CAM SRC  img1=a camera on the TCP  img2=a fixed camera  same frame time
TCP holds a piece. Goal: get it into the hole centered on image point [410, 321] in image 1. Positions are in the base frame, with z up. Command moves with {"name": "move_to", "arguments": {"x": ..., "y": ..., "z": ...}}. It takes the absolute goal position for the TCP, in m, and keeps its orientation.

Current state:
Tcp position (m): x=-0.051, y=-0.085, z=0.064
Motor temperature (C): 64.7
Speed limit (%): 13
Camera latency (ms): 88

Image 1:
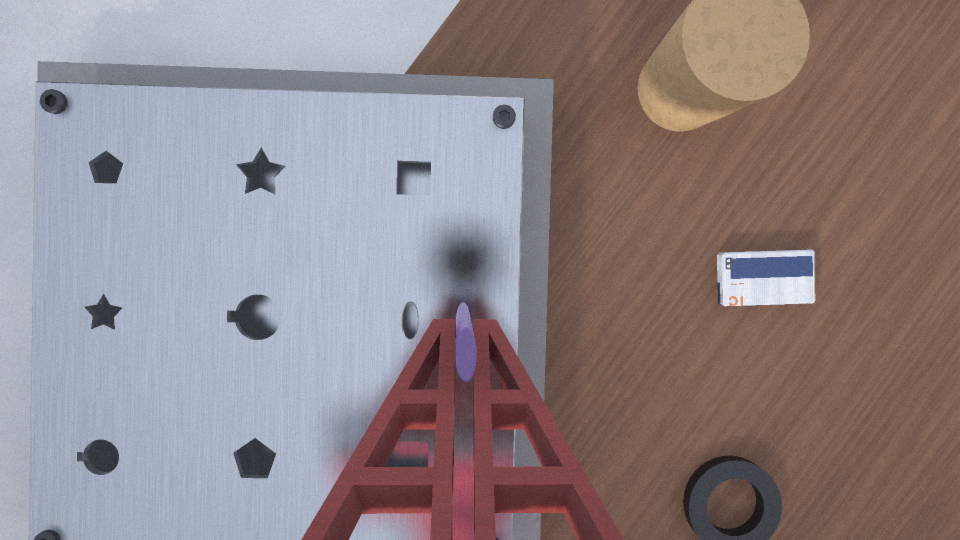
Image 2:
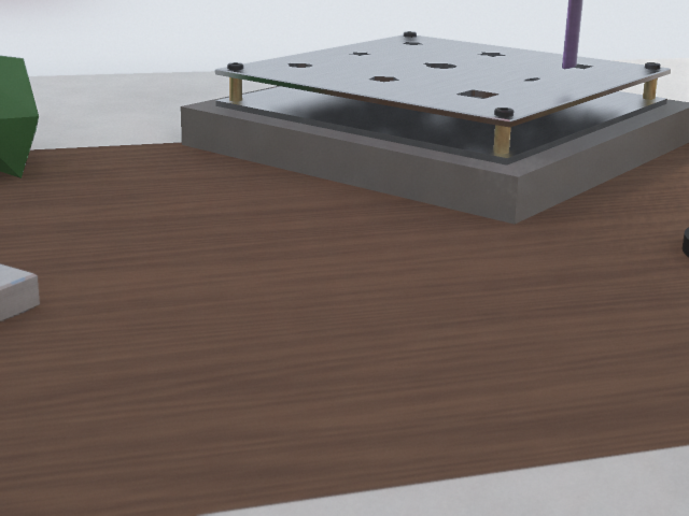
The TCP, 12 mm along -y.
{"name": "move_to", "arguments": {"x": -0.051, "y": -0.097, "z": 0.064}}
